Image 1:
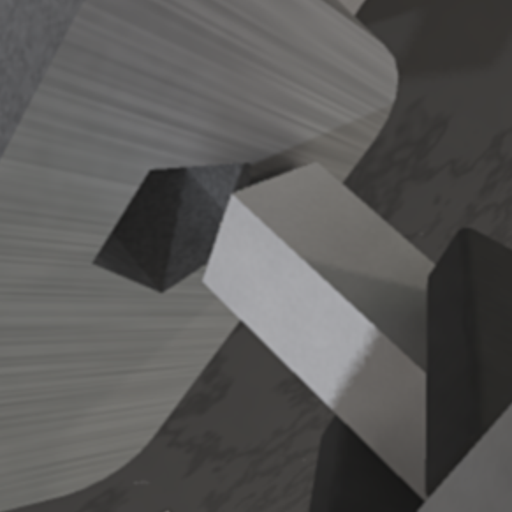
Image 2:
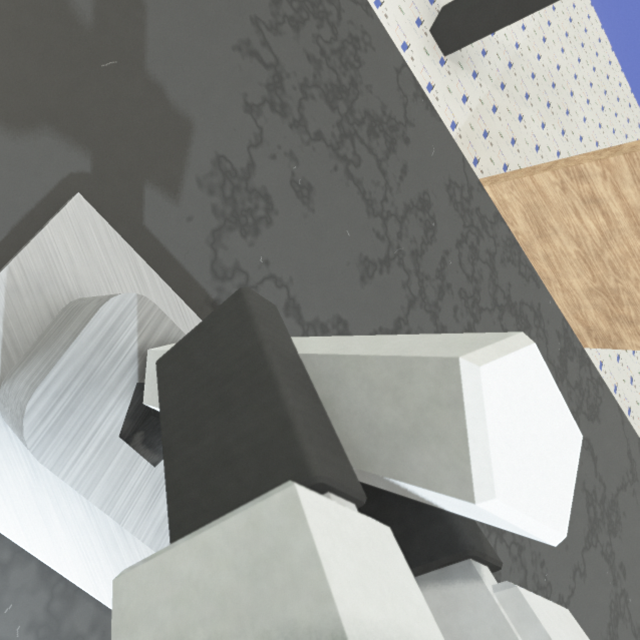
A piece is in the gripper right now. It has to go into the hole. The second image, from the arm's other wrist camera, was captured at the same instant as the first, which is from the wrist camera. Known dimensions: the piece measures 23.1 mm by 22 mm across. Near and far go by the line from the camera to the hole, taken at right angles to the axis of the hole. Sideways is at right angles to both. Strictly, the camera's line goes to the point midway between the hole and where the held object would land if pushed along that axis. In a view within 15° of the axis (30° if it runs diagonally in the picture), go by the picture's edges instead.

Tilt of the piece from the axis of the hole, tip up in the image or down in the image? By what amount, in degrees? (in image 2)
down, 2°
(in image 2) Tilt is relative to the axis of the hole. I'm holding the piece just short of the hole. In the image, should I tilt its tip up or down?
Up
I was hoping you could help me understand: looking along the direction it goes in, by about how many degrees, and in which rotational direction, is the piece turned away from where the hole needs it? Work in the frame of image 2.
14° counterclockwise
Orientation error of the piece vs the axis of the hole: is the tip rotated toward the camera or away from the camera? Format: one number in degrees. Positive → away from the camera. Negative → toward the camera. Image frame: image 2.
5
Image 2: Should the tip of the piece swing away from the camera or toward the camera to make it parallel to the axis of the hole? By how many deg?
toward, 5°
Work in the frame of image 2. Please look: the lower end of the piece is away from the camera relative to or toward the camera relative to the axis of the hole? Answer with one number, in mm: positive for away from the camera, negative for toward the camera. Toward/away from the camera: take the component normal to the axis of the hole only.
0.4
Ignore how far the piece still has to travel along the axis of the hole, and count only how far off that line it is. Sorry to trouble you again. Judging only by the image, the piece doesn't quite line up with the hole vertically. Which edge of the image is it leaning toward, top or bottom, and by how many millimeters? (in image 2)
Top, 12.0 mm
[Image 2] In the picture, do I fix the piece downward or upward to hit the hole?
Fix it downward in the picture.
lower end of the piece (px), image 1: (265, 227)
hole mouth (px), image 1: (183, 227)
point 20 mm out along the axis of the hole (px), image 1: (274, 334)
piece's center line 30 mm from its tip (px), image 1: (410, 361)
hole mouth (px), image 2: (157, 419)
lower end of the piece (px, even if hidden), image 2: (174, 378)
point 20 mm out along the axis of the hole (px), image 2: (201, 439)
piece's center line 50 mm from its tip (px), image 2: (319, 400)
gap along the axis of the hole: 2.3 mm
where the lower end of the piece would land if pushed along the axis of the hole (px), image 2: (169, 377)
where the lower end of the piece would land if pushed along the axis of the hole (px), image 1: (256, 216)
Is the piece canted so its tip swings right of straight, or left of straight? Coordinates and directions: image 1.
Left
